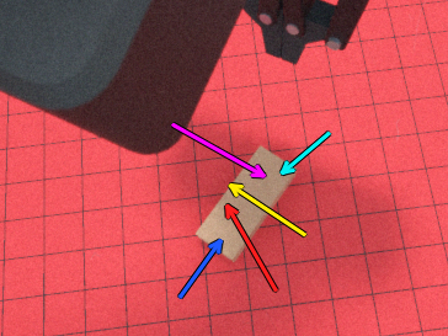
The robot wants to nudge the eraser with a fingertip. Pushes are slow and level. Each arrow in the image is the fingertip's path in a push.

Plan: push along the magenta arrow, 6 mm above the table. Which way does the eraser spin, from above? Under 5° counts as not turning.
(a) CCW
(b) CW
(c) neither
b

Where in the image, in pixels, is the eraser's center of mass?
(247, 203)

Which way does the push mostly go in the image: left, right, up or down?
right

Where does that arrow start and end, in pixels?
From (173, 125) to (263, 175)
